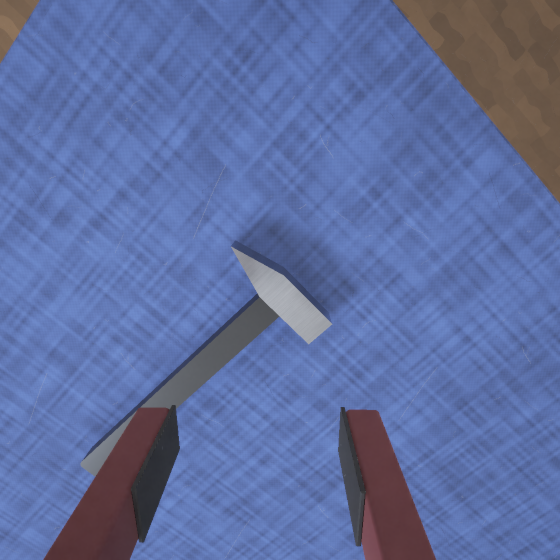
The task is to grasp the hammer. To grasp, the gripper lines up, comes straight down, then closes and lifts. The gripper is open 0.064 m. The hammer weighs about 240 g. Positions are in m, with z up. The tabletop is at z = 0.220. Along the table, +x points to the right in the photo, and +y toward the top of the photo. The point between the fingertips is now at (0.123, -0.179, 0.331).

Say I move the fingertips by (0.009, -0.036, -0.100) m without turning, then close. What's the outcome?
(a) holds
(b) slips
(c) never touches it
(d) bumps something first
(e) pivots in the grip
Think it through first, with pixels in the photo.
Open fingertips: (237, 372) and (328, 373)
Their height above the table: 0.011 m
Way in: a finger hits the hammer at (226, 363).
Answer: d
